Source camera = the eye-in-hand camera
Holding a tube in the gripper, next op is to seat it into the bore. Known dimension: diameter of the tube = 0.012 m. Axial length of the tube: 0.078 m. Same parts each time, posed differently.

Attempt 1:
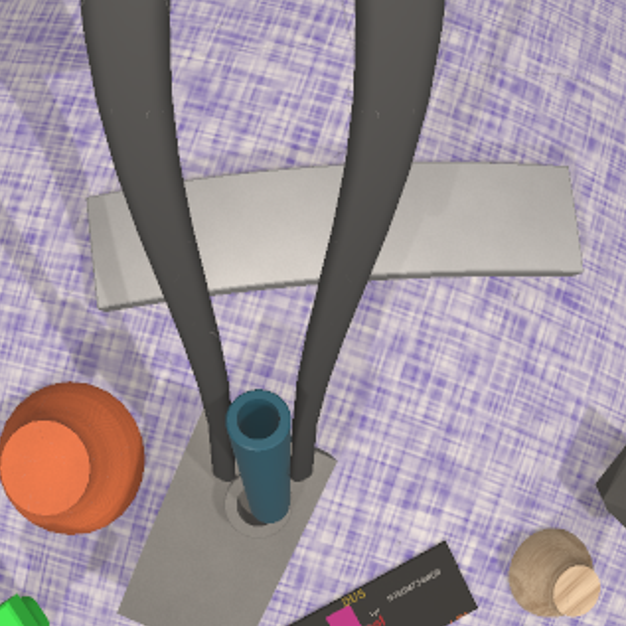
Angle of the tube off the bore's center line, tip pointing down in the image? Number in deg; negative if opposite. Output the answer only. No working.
+21
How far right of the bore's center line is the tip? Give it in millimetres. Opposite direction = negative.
+3.4
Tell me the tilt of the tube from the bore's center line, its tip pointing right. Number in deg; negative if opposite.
+2
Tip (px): (269, 503)
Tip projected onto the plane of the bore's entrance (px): (269, 501)

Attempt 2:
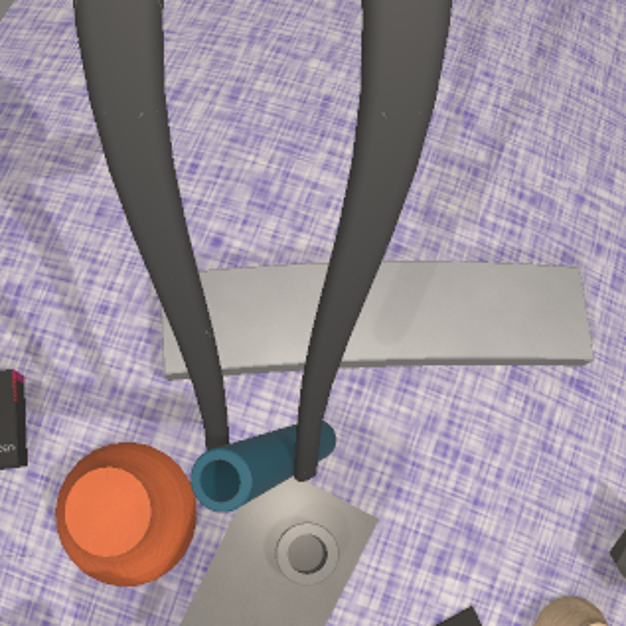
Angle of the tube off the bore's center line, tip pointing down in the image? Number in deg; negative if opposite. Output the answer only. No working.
-13
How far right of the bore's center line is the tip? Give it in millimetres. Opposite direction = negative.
+1.2
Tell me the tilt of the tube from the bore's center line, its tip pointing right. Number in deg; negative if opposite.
+17
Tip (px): (316, 439)
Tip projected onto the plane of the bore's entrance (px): (311, 449)

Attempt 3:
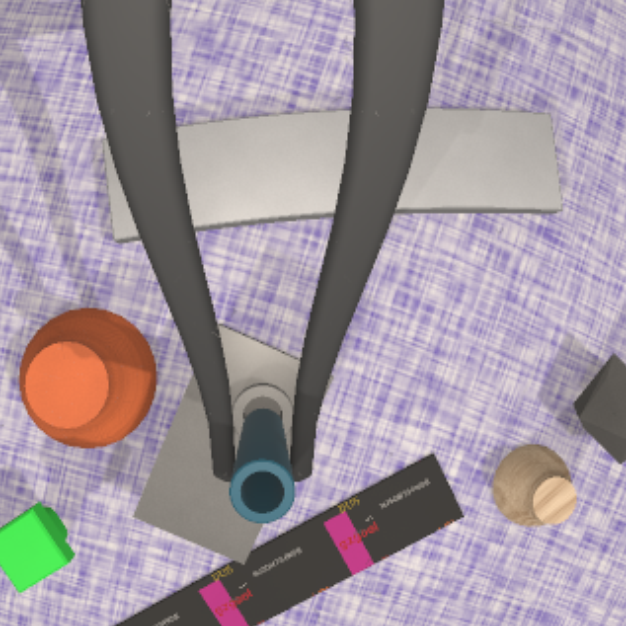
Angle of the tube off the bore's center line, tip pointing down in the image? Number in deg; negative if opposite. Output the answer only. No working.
0
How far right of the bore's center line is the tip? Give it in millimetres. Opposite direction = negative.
0.0
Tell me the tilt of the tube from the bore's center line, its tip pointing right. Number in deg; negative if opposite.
0
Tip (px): (262, 428)
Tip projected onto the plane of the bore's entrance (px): (262, 416)

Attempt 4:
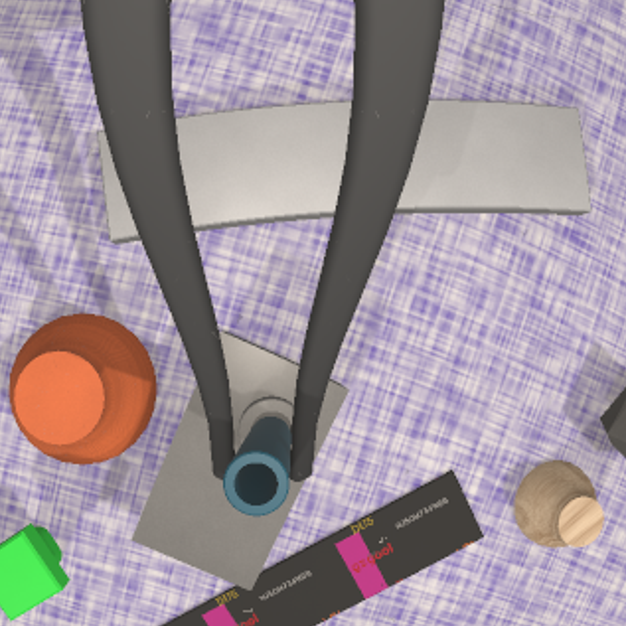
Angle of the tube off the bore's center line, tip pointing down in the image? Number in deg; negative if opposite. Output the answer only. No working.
+3
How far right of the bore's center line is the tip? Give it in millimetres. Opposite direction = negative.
-0.5
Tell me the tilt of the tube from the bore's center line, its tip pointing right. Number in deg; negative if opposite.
+3
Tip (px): (270, 436)
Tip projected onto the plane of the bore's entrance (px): (270, 432)
